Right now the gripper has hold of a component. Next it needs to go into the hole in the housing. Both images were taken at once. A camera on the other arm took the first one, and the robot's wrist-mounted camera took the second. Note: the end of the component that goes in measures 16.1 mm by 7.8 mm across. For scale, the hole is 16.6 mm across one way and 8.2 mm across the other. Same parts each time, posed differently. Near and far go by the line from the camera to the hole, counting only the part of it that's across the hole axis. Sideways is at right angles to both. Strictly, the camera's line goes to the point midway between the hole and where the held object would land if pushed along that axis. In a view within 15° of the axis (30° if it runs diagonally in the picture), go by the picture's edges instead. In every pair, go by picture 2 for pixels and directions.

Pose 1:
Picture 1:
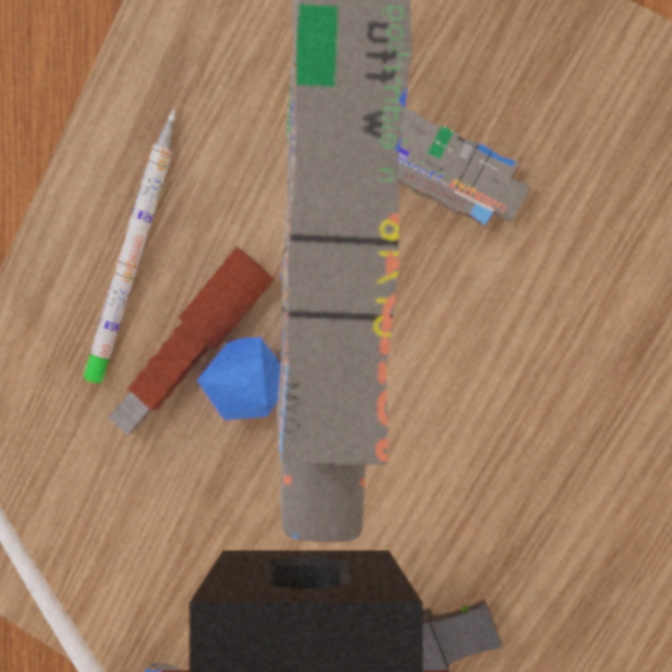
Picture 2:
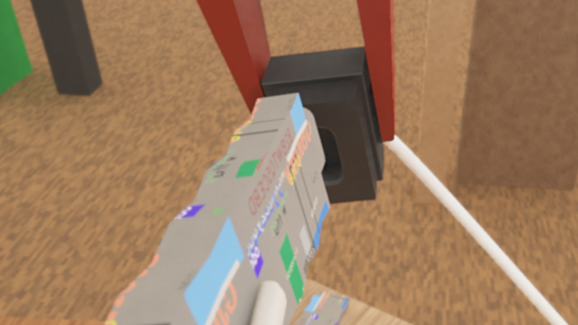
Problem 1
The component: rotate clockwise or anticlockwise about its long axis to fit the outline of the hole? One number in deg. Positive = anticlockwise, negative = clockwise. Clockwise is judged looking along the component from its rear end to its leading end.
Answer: -3
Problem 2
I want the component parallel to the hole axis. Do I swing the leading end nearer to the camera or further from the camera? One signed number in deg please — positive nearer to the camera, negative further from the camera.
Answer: 8
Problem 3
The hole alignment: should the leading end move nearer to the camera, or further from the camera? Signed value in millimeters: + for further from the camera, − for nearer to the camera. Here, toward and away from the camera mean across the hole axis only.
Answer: 9.6
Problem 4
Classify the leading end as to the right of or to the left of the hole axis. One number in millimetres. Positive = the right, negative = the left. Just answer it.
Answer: -5.2

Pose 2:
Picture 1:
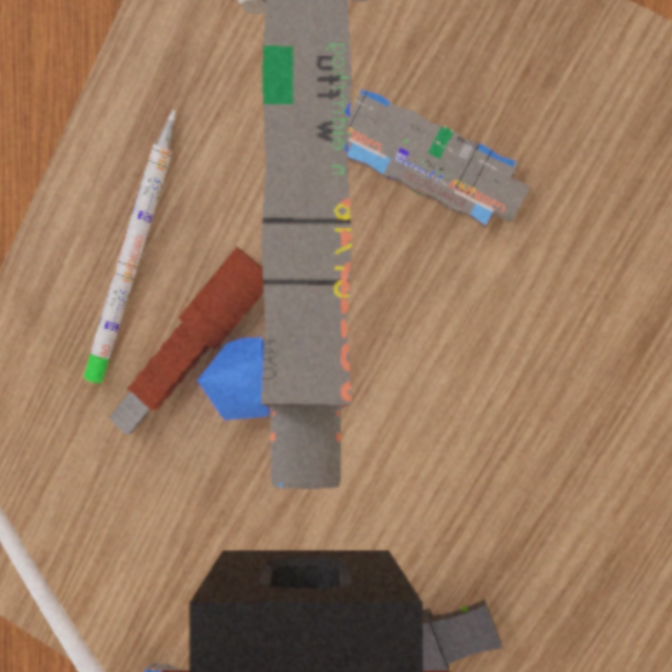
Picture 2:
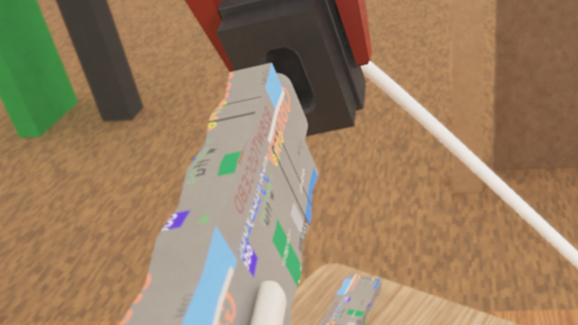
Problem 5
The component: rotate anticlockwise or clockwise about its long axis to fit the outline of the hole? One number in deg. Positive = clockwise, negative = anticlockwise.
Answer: 0
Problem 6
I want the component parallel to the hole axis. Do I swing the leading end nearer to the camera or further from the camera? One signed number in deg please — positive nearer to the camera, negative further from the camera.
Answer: 0
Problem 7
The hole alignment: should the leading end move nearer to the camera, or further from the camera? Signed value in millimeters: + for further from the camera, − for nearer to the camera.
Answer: 0.0
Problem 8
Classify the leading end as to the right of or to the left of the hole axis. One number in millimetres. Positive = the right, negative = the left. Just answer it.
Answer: 0.0

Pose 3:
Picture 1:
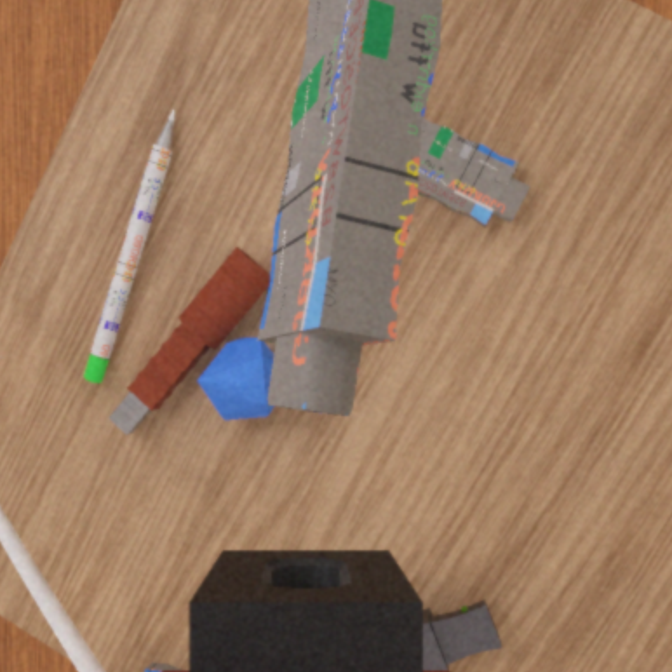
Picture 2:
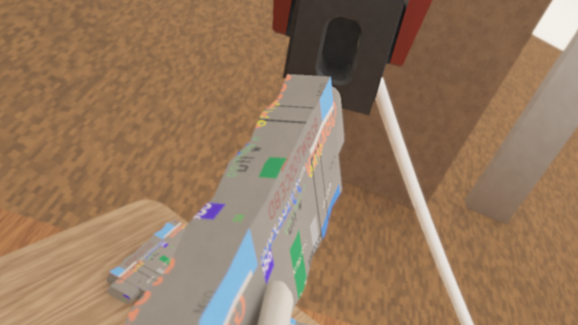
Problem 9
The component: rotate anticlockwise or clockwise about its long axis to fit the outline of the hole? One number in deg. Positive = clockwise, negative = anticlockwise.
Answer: 17
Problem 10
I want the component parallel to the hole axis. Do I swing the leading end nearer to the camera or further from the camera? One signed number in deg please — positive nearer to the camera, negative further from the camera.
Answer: 1
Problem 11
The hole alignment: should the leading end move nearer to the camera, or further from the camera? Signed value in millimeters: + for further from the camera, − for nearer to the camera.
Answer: -6.8
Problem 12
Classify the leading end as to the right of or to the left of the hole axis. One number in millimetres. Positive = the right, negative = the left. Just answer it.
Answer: -0.5
